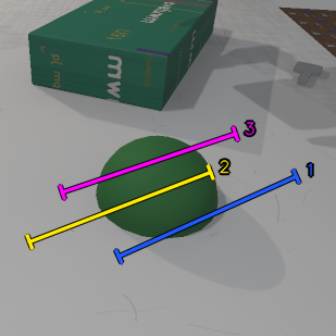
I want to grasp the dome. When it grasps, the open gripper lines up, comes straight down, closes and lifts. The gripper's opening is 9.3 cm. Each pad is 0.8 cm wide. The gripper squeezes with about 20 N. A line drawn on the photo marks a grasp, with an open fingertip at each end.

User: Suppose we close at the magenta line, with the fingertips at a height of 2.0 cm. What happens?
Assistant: It slips out of the fingers as they lift.
